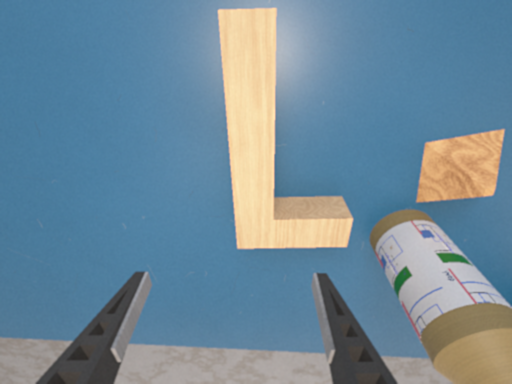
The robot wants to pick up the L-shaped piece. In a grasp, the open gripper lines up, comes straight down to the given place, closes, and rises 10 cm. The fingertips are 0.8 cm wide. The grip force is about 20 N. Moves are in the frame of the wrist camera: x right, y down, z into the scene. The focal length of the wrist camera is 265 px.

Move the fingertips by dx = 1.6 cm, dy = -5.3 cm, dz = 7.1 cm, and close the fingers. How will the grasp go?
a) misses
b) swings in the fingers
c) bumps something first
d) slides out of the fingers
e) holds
e

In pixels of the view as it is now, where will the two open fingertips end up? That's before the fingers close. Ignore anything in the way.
(213, 168) and (313, 169)
